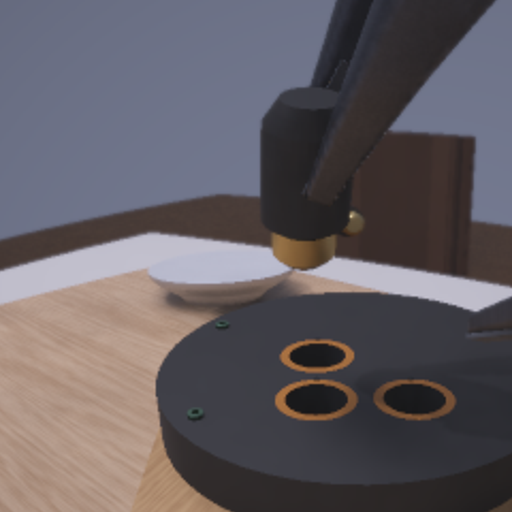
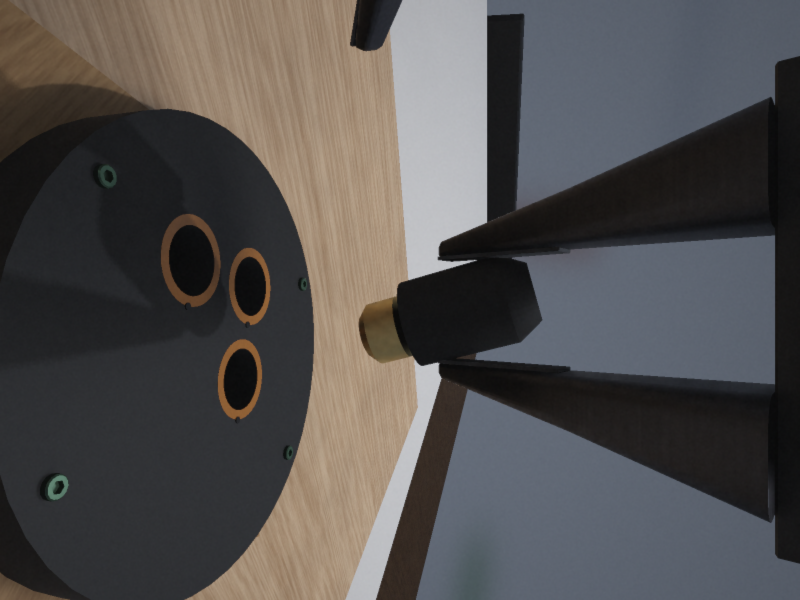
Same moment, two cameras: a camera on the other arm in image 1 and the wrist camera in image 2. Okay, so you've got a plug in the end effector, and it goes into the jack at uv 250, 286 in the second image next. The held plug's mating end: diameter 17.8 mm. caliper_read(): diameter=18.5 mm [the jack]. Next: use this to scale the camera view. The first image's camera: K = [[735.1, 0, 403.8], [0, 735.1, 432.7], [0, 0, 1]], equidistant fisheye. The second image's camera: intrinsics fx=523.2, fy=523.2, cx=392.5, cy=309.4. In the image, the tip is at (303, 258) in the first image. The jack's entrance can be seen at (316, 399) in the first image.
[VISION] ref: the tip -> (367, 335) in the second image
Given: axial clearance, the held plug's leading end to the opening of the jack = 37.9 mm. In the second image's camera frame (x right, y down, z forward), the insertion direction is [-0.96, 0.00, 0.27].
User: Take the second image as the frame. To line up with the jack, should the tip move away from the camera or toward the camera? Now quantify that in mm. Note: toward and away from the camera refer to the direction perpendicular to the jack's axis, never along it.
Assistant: toward, 0.8 mm

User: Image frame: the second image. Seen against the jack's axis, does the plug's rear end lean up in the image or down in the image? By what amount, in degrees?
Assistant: up, 15 degrees

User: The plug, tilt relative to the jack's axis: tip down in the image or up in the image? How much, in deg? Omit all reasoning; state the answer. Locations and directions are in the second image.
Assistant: down, 15 degrees
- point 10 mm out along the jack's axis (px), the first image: (315, 368)
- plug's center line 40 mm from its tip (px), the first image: (309, 129)
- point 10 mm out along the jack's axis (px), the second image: (280, 286)
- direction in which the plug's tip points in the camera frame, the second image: [-0.93, 0.26, 0.26]
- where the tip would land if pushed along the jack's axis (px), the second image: (252, 334)
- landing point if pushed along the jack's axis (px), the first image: (305, 375)
